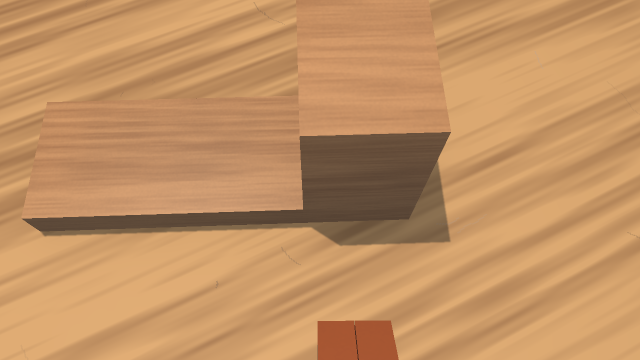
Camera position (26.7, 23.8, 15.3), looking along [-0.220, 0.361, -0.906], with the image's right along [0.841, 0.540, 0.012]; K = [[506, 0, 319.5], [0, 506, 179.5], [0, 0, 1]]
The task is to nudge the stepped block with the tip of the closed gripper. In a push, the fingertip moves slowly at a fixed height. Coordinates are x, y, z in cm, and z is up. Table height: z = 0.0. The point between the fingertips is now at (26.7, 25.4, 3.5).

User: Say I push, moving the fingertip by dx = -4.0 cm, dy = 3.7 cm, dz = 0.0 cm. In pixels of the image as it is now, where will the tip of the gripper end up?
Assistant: (297, 144)

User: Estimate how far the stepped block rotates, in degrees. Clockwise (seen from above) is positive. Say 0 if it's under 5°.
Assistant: 0

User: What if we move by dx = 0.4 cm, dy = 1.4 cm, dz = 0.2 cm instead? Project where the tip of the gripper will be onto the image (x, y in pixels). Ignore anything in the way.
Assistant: (397, 304)

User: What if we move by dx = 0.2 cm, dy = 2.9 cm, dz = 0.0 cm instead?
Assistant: (420, 251)

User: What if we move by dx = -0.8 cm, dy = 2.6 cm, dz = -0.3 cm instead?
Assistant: (377, 242)
